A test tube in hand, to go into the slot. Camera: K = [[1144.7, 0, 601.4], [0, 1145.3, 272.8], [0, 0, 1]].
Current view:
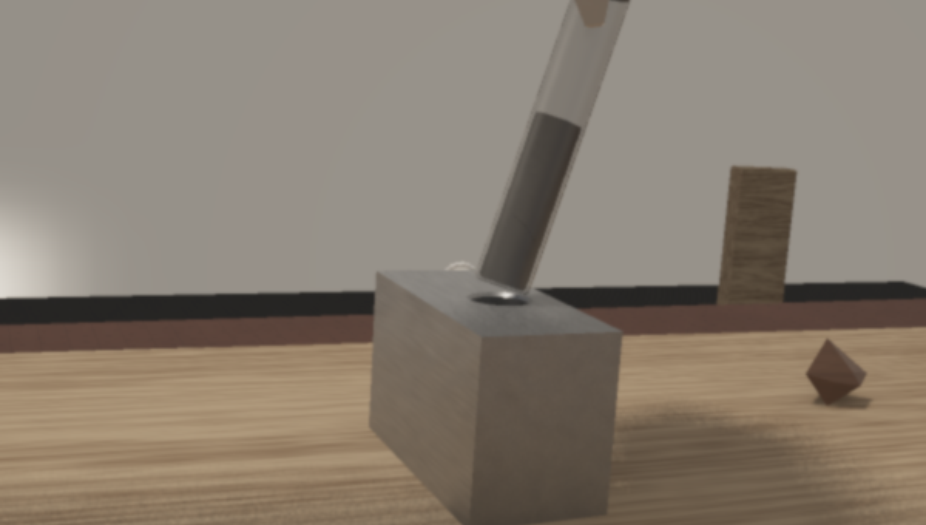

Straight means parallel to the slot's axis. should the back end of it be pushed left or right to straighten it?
left

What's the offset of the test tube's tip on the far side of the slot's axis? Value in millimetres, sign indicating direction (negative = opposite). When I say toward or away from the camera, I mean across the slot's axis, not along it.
-0.9

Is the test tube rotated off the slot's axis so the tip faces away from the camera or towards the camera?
towards

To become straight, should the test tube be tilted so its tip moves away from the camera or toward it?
It should be tilted so its tip moves away from the camera.

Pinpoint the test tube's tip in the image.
(500, 286)

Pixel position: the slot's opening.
(500, 298)

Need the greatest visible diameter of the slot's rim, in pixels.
59

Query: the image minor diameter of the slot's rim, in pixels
12

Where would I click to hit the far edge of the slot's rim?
(500, 293)

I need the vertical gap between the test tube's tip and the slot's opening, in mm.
3.8

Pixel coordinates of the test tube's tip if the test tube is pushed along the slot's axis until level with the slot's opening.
(499, 299)

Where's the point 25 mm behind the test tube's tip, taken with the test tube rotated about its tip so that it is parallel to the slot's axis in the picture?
(506, 197)
